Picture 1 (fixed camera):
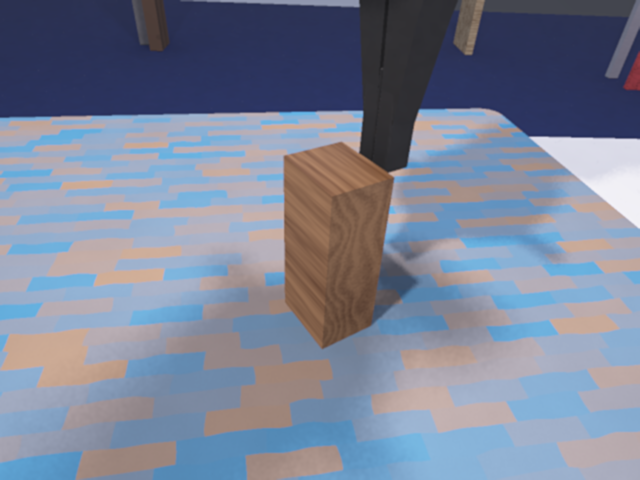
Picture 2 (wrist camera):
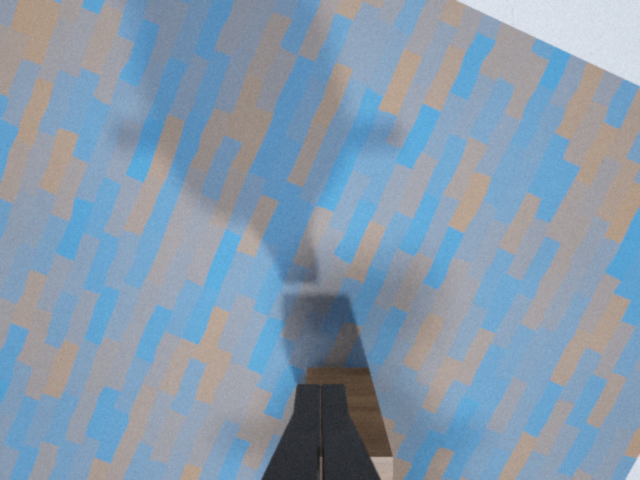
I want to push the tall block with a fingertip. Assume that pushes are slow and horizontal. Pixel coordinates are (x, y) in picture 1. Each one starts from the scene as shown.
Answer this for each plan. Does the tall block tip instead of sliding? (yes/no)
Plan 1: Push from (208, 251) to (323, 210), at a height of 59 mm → yes
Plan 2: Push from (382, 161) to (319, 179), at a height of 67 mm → yes
